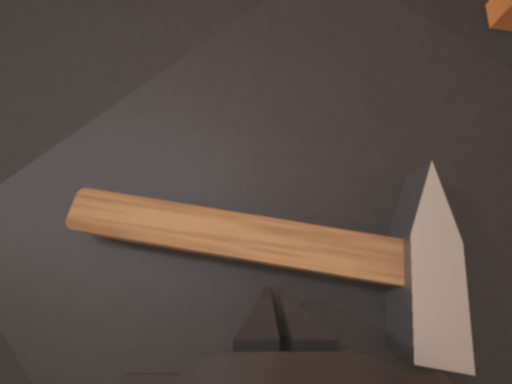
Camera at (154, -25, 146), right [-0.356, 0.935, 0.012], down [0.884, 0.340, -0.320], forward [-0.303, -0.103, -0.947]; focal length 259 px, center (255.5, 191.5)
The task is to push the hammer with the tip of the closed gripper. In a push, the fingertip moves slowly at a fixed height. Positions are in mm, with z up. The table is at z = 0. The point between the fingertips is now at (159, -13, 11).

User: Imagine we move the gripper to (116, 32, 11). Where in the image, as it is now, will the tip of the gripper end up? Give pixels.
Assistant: (382, 248)

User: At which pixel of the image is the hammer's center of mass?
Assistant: (401, 269)

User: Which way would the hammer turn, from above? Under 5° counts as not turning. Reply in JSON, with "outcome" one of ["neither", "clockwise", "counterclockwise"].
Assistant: {"outcome": "clockwise"}
